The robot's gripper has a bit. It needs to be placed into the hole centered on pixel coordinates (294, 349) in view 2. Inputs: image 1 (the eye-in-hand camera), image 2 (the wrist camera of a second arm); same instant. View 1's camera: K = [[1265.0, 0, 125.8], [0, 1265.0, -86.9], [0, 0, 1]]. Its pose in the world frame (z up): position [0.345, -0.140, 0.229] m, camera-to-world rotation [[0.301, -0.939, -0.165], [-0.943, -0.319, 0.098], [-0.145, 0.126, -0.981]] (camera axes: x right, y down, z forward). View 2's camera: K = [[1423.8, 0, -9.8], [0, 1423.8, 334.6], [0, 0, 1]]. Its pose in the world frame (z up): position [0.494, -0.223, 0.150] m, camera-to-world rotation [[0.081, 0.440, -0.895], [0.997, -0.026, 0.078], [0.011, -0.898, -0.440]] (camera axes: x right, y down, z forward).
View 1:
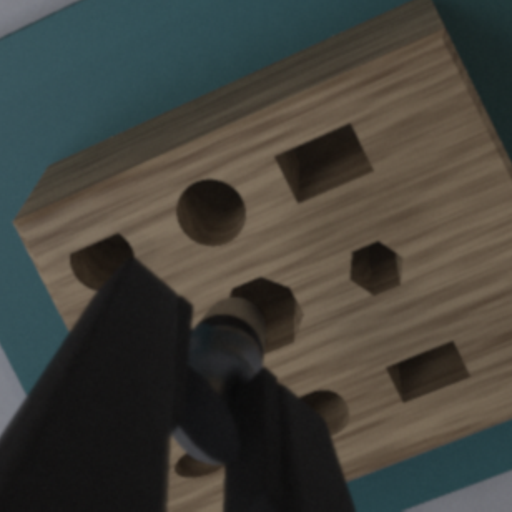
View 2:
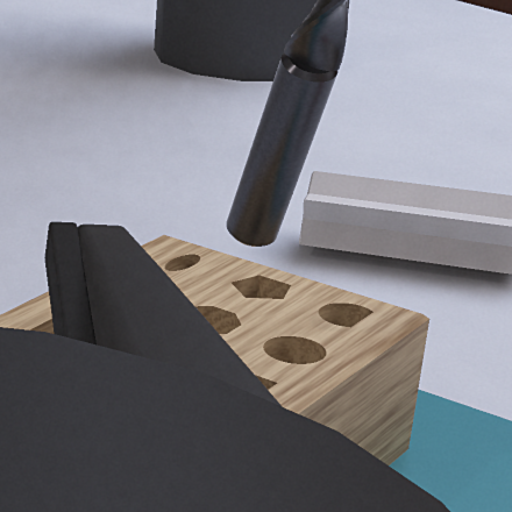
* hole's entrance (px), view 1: (211, 212)
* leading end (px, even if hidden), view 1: (234, 330)
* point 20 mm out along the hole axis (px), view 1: (200, 262)
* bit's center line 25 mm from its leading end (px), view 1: (227, 346)
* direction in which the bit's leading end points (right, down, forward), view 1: [0.12, 0.24, 0.96]
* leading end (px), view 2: (250, 232)
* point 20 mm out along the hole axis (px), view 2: (306, 246)
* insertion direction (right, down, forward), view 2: [-0.01, 0.90, 0.44]
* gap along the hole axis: 20 mm
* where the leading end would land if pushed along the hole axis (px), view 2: (240, 331)
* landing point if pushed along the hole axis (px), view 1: (242, 275)

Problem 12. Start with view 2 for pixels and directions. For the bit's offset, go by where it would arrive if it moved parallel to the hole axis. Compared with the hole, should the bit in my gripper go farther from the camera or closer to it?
It should go closer to the camera.

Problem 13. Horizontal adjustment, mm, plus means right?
10 mm

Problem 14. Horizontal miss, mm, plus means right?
-10 mm

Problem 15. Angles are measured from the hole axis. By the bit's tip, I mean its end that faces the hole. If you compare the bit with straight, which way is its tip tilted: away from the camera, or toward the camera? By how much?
Away from the camera, 18 degrees

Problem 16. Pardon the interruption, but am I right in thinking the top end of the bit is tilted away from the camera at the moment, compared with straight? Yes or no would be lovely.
No

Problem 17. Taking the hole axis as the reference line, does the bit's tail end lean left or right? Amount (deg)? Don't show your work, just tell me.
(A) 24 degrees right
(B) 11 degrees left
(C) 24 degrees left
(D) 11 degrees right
D
